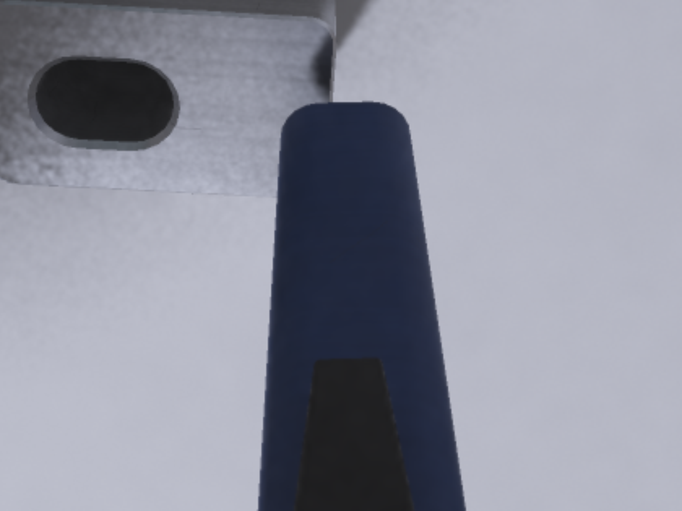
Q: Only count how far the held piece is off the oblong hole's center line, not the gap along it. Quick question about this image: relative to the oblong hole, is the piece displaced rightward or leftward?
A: It's displaced rightward.

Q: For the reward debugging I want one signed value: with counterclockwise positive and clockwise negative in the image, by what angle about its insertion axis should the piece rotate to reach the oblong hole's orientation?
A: -5°
